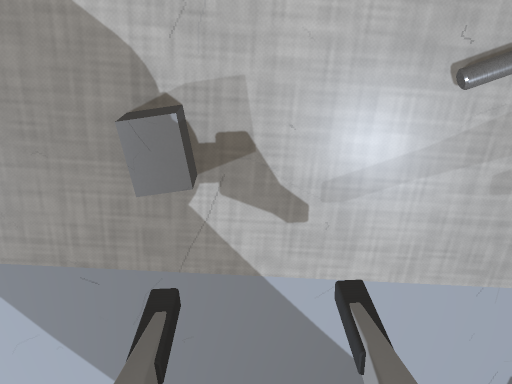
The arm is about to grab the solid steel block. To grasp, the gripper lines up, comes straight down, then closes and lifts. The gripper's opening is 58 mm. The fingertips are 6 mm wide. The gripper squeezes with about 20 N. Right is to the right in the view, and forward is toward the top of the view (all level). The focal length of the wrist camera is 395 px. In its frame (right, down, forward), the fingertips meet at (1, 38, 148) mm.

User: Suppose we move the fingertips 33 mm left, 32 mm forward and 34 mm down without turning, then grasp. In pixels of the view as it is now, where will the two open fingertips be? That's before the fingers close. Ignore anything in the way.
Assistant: (108, 184) and (246, 178)

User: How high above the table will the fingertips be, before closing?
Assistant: 8 mm

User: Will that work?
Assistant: Yes

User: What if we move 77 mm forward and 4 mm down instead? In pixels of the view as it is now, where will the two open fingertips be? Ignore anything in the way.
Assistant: (163, 85) and (351, 77)

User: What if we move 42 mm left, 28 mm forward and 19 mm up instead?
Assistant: (22, 262) and (215, 254)

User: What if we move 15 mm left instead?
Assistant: (140, 297) and (295, 290)

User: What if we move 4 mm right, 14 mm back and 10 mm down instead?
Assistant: (197, 308) and (337, 302)

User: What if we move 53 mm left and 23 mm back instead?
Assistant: (50, 346) and (197, 339)
